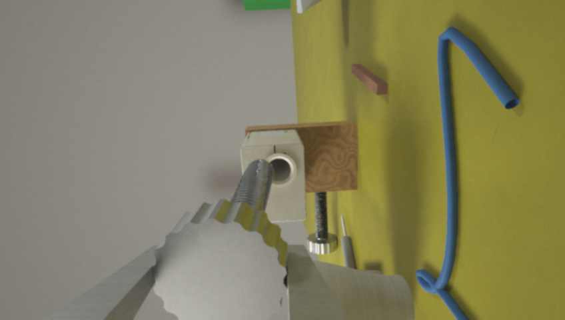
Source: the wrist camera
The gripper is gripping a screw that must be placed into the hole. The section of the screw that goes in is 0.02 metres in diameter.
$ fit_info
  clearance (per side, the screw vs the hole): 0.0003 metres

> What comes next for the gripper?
Tilt the screw's back end 5 degrees to the right and 3 degrees toward the top of the picture, pivoting on its tip. Shift the screw 14 mm to the right and 11 mm toward the bottom of the picture. Then push it straight in.
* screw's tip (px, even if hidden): (260, 171)
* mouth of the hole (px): (278, 170)
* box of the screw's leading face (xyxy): [247, 159, 273, 183]
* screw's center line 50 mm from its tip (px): (249, 201)
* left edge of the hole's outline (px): (266, 170)
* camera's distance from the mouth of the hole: 26.8 cm
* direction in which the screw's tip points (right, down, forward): [0.06, -0.29, 0.96]
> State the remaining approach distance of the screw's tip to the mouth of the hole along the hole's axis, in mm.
Can't tell exactly from this far: roughly 27 to 54 mm. A closer look would settle it.
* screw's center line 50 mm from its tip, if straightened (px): (257, 197)
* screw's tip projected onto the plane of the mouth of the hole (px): (262, 157)
